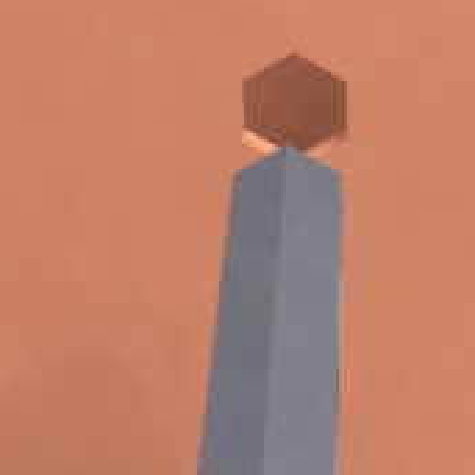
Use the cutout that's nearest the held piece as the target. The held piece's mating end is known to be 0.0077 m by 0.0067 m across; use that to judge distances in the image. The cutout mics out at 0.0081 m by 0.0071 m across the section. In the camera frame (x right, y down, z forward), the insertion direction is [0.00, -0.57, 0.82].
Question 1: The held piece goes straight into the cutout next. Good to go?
Yes. It's lined up and straight, so slide it straight in.
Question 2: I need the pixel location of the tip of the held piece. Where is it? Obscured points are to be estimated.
[288, 204]
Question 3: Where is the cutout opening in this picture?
[294, 111]
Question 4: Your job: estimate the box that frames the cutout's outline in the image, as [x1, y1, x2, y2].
[241, 55, 347, 166]
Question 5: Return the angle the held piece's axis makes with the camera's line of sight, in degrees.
22
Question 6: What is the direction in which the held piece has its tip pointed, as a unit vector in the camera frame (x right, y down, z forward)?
[0.00, -0.57, 0.82]
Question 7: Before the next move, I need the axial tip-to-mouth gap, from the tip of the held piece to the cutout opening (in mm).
16.4
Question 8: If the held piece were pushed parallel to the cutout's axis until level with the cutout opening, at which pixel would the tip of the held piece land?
[294, 111]
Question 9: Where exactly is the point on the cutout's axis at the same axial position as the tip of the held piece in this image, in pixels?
[288, 204]
